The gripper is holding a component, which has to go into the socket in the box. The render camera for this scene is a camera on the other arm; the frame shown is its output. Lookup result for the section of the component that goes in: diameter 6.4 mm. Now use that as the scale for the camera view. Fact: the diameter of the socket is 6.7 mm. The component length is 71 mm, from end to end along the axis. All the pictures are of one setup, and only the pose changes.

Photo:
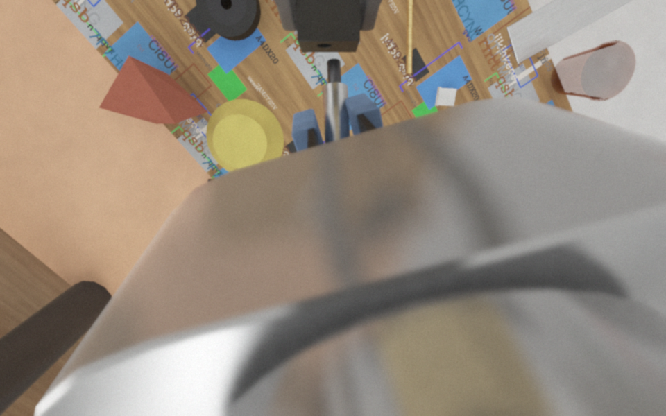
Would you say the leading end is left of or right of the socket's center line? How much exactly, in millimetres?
4.0 mm right

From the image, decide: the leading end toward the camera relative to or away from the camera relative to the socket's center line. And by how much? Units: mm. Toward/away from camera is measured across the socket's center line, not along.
1.7 mm away
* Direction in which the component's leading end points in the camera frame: [-0.05, -1.00, -0.01]

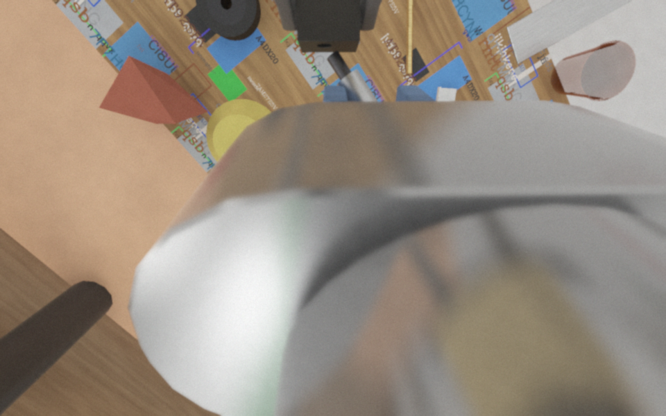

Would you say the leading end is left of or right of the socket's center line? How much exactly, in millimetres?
3.5 mm right

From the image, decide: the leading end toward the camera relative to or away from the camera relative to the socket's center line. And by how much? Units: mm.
2.2 mm away
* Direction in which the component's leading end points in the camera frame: [-0.57, -0.80, -0.17]

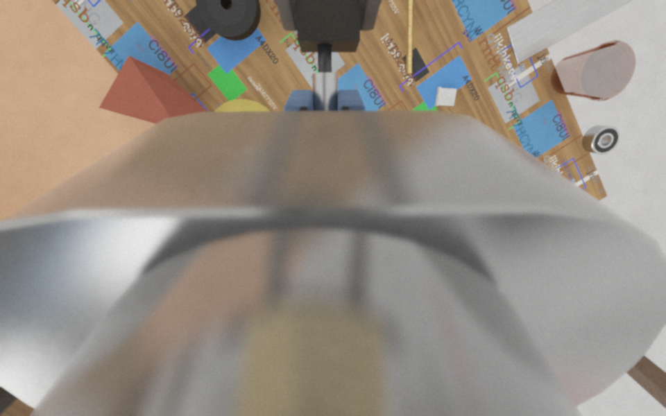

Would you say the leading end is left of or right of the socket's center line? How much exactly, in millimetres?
0.0 mm

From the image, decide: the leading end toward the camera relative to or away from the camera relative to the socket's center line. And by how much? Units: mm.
0.0 mm
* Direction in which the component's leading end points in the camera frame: [-0.01, -0.97, -0.26]

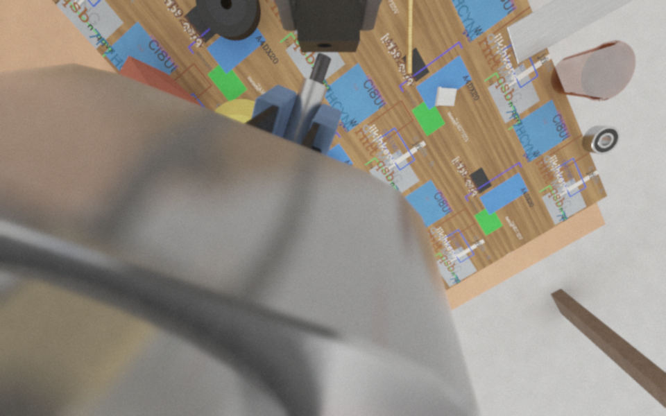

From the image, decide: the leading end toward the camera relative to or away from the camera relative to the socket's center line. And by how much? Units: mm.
5.7 mm toward
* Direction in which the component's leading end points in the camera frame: [0.37, -0.90, -0.23]

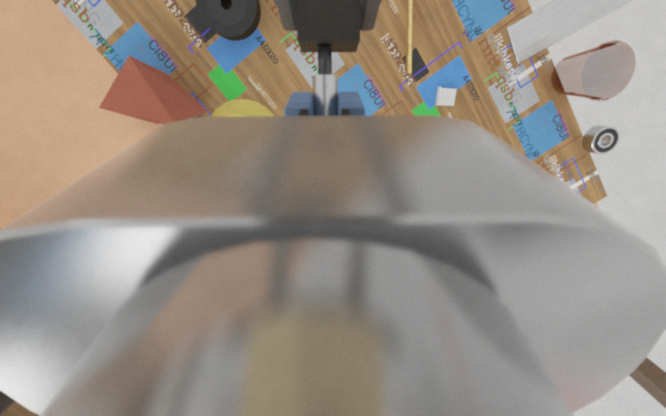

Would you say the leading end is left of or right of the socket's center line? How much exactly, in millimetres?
0.0 mm

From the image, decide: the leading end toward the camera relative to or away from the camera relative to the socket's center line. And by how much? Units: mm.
0.0 mm
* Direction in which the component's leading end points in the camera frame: [-0.01, -0.97, -0.26]

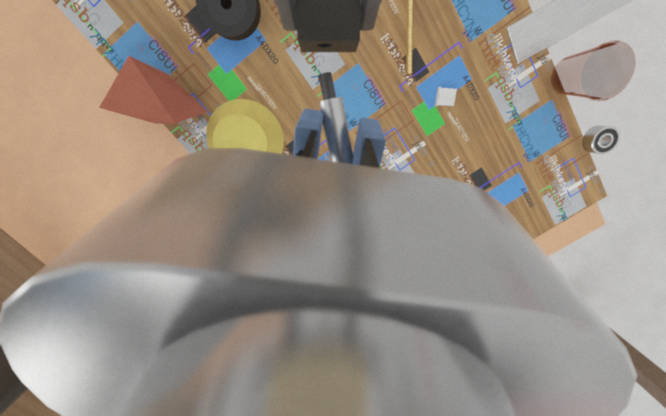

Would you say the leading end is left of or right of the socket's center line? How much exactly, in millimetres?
0.1 mm left

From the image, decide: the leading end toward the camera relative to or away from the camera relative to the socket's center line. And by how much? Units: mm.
2.6 mm away
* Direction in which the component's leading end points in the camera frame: [-0.21, -0.94, -0.26]

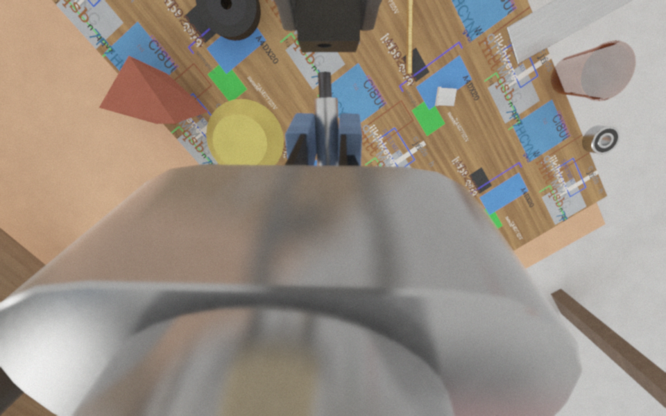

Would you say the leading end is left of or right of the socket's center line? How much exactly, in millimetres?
0.3 mm left

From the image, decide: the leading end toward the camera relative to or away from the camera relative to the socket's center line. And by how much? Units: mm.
5.7 mm away
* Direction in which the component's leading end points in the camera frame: [-0.04, -0.97, -0.24]

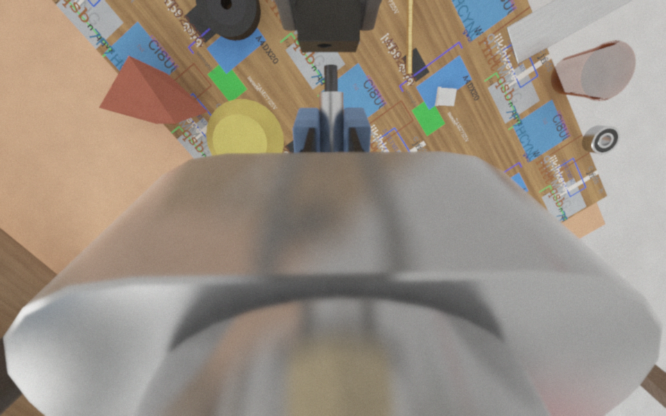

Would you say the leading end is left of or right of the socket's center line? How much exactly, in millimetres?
2.7 mm right

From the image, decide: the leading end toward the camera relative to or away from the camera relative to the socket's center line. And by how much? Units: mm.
2.0 mm away
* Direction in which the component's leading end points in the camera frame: [-0.01, -0.97, -0.26]
